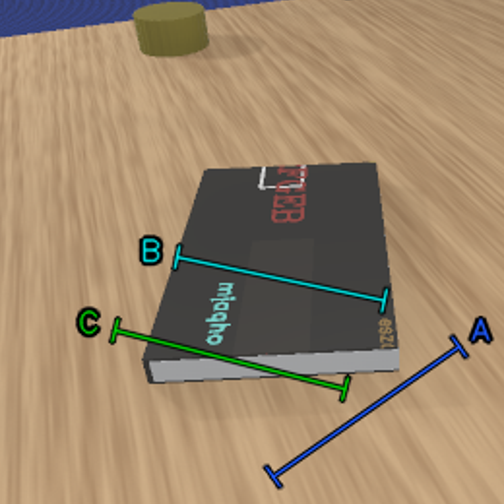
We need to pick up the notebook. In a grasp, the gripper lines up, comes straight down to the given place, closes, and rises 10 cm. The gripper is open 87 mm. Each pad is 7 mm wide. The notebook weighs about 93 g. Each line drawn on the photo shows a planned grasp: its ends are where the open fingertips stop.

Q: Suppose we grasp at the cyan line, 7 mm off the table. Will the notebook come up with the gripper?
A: No
